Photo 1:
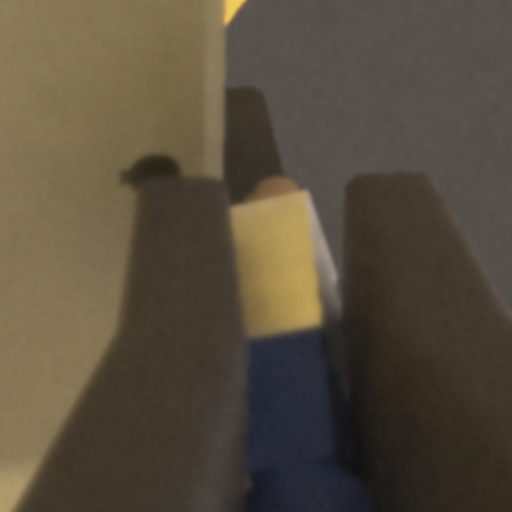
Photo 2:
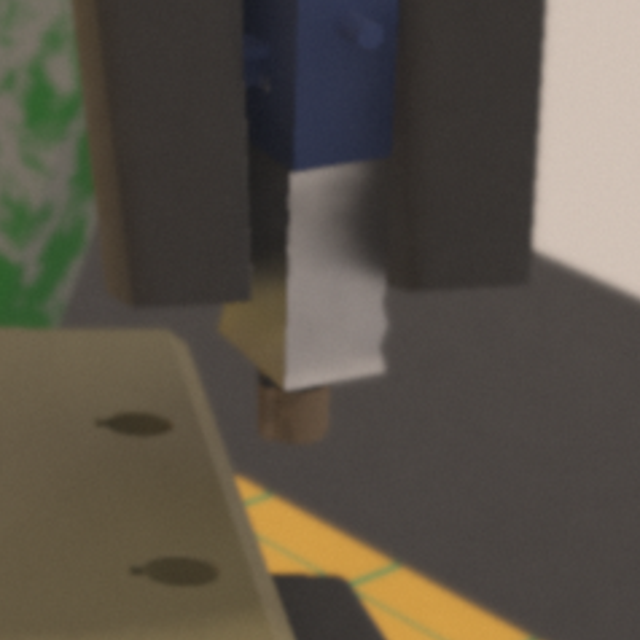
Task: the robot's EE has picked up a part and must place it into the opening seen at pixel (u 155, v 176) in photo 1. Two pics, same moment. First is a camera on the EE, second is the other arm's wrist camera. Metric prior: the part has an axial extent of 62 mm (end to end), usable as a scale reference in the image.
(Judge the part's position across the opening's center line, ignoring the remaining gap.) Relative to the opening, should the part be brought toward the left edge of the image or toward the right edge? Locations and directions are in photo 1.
It should be brought toward the left edge.

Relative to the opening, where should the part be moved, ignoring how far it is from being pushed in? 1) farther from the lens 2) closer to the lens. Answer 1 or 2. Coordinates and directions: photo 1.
2

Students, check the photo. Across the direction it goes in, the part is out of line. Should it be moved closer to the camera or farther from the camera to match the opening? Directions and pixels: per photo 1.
Closer

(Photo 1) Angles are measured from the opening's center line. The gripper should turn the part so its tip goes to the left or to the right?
So the tip goes to the left.

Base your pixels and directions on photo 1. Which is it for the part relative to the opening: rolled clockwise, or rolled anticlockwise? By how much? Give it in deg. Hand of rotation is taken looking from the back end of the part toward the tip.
16 deg anticlockwise

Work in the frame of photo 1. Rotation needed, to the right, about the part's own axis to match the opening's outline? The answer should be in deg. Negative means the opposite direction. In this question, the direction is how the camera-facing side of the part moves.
16

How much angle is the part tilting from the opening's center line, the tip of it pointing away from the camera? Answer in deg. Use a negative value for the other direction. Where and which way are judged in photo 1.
-4
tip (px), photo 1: [276, 192]
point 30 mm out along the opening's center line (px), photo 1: [193, 418]
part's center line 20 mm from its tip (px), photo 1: [293, 361]
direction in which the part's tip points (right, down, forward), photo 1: [0.04, -0.68, 0.73]
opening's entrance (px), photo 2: [138, 423]
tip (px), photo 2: [297, 432]
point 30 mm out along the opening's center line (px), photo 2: [166, 3]
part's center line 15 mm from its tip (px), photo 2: [302, 232]
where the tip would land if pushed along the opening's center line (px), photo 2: [296, 437]
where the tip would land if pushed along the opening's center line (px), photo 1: [275, 189]

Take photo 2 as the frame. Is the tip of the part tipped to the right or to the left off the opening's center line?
right

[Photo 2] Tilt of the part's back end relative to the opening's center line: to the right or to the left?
left
